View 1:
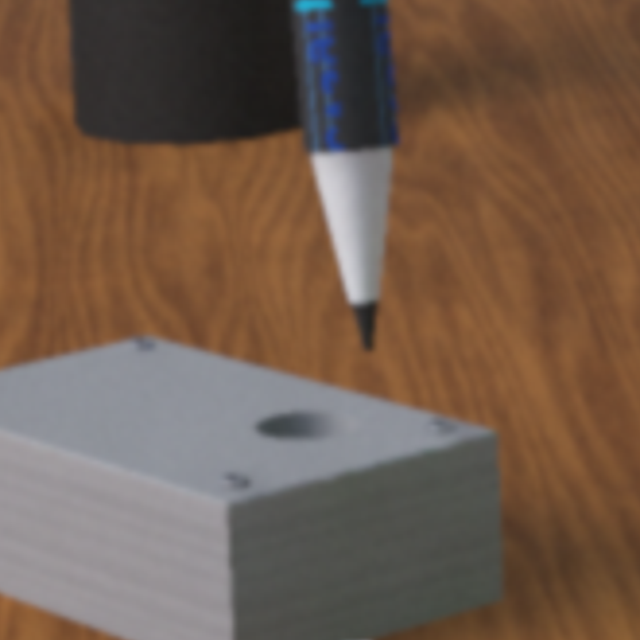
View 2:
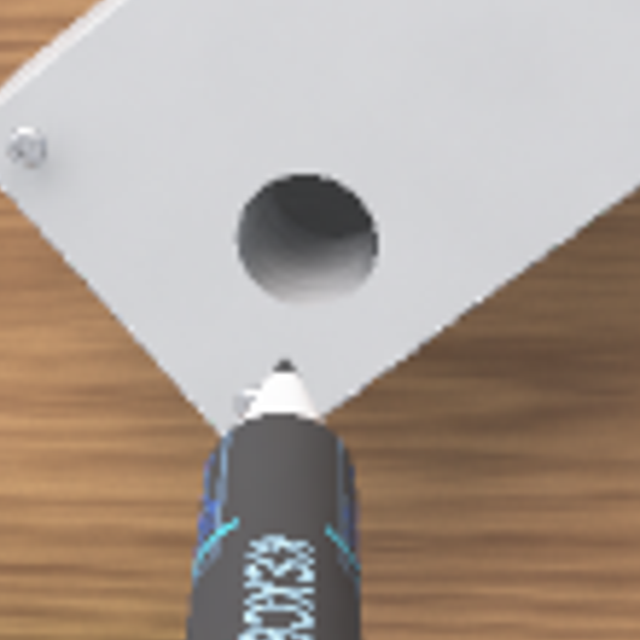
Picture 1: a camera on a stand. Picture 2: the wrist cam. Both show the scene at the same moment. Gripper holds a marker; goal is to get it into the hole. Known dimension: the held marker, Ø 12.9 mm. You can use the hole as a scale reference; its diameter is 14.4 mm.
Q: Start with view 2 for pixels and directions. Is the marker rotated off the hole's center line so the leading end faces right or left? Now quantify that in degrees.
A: Left, 6°

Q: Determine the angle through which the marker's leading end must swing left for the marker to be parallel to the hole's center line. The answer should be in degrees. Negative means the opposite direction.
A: -6

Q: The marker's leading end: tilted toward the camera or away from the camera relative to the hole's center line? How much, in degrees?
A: Away, 5°

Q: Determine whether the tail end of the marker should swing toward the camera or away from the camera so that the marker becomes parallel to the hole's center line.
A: Away

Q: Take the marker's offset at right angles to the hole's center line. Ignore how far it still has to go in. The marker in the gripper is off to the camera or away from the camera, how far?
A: Away from the camera, 8.6 mm.

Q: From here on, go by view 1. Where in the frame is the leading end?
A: x=368, y=350

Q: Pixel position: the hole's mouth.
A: x=306, y=425

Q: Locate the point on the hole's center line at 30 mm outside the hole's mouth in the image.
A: x=297, y=209

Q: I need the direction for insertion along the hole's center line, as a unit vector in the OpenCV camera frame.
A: [0.05, 0.96, 0.27]

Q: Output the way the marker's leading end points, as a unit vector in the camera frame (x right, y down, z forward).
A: [0.09, 0.99, 0.13]

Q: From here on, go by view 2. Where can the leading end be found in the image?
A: x=285, y=364

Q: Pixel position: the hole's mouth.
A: x=306, y=241

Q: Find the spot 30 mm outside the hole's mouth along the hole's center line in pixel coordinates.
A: x=258, y=363

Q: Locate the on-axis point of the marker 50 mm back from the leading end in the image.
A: x=275, y=610

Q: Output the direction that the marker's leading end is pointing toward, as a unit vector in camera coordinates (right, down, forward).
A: [0.00, -0.23, 0.97]

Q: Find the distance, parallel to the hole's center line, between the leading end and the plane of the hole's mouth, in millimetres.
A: 10.3 mm

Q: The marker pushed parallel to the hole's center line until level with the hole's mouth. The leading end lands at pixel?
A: x=300, y=322

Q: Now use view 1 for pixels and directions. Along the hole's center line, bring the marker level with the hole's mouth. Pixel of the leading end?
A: x=371, y=424
